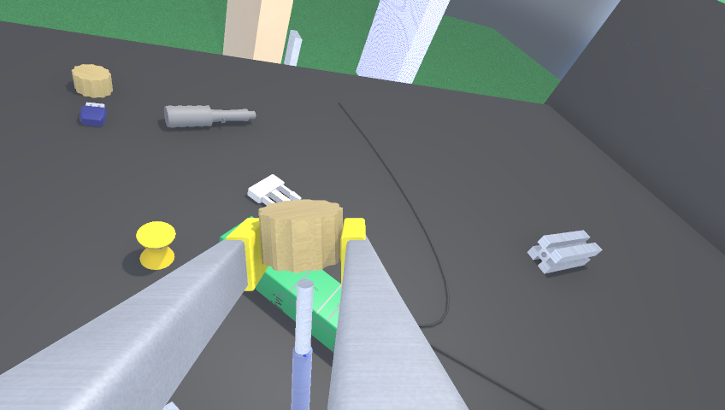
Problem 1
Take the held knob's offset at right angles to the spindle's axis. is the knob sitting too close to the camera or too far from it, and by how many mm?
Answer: too close to the camera, 6.7 mm

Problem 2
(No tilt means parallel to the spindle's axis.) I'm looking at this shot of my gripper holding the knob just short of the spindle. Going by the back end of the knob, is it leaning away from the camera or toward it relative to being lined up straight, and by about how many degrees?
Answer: Away from the camera, 7°

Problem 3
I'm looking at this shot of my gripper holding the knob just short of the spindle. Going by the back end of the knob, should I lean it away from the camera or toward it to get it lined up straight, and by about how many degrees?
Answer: Toward the camera, 7°

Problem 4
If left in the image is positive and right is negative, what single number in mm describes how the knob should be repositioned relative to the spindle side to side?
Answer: -1.4 mm

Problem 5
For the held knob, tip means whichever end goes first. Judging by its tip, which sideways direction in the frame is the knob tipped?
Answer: Right

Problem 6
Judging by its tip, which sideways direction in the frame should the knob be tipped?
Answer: Left
